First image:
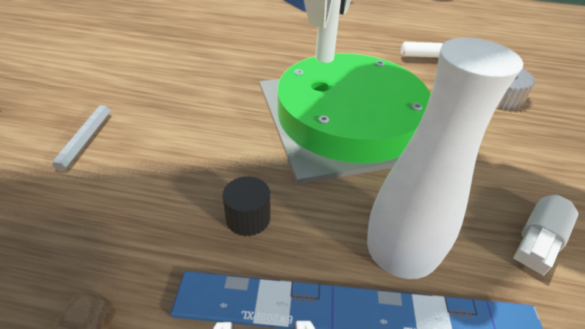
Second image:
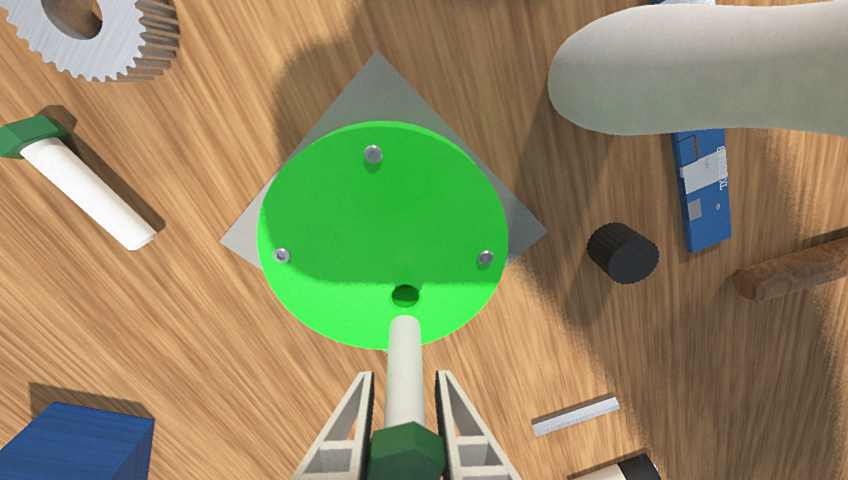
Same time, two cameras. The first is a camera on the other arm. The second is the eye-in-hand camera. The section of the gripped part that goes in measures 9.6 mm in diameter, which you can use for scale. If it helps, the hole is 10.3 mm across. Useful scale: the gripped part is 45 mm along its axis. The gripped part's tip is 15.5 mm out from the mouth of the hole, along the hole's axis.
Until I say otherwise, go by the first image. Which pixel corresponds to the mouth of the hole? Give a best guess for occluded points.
(320, 85)
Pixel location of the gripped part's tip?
(324, 60)
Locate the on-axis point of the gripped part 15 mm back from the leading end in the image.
(327, 32)
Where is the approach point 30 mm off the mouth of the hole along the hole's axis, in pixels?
(325, 33)
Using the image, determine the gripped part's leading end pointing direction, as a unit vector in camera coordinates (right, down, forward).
[-0.03, 0.72, 0.69]
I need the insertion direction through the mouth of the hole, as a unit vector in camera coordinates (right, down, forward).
[-0.03, 0.72, 0.69]
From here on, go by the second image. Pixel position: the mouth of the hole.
(405, 298)
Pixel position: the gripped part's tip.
(404, 324)
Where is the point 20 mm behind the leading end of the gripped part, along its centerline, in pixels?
(404, 375)
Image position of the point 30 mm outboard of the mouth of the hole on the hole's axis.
(405, 361)
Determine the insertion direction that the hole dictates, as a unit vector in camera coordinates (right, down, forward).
[-0.07, -0.42, 0.91]
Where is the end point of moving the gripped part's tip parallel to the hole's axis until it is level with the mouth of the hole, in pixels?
(404, 296)
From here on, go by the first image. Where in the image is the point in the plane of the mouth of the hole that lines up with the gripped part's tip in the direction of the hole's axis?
(321, 85)
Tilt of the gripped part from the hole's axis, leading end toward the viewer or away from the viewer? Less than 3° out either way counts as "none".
none
